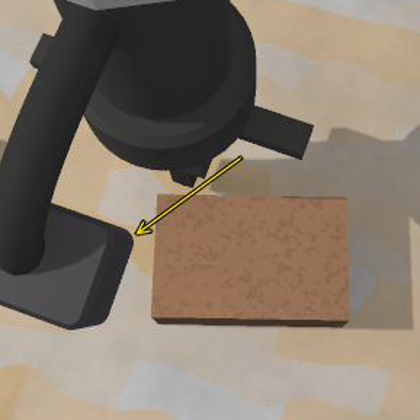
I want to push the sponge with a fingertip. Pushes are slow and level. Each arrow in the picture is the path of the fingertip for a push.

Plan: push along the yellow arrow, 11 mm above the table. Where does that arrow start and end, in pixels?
From (240, 158) to (137, 233)

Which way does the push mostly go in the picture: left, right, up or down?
left

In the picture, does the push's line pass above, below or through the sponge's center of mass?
Above it

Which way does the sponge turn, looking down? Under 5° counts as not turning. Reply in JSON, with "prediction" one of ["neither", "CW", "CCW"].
{"prediction": "CCW"}
